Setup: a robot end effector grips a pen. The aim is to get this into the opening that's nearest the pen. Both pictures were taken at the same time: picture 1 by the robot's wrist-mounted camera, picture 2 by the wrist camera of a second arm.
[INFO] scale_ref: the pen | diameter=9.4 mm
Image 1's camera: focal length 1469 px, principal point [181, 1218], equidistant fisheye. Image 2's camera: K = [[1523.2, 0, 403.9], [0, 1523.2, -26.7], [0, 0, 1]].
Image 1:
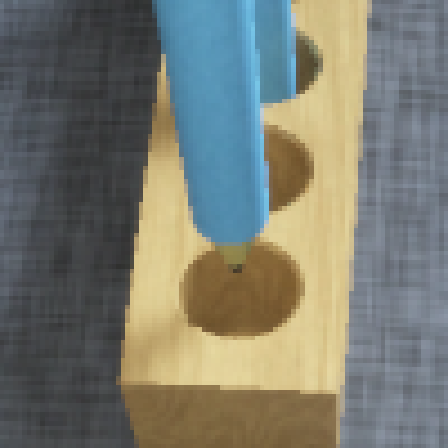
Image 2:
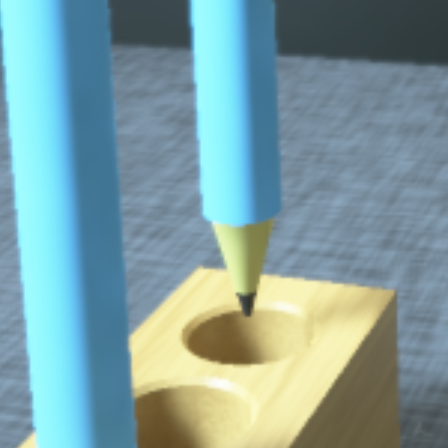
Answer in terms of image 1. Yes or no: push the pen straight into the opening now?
Yes. It's lined up and straight, so guide it straight in.
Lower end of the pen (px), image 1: [236, 270]
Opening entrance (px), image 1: [238, 287]
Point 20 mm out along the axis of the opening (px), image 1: [228, 205]
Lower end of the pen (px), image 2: [247, 314]
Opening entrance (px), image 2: [250, 331]
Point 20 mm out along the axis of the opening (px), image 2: [244, 178]
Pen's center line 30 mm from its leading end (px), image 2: [236, 78]
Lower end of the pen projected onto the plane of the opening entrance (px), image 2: [248, 335]
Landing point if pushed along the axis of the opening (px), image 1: [238, 281]
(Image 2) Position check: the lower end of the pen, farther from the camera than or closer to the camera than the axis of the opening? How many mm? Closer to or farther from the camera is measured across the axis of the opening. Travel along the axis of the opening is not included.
Closer, 1.0 mm
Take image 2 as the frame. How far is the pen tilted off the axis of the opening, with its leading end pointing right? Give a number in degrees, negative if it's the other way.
0
